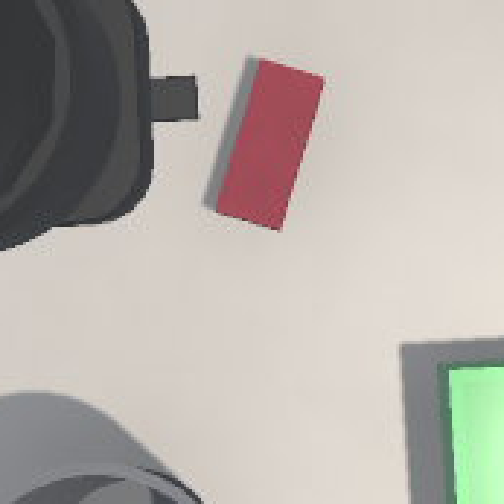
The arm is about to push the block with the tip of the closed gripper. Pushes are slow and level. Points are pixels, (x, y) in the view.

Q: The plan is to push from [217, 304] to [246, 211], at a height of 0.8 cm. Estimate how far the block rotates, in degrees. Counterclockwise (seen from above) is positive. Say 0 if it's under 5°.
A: 0
